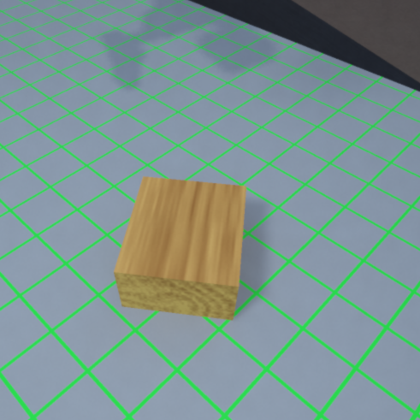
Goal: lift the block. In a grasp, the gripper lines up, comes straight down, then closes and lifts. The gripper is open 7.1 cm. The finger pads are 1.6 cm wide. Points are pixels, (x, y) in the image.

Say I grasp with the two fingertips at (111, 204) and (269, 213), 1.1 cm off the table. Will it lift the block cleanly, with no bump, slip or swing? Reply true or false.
true
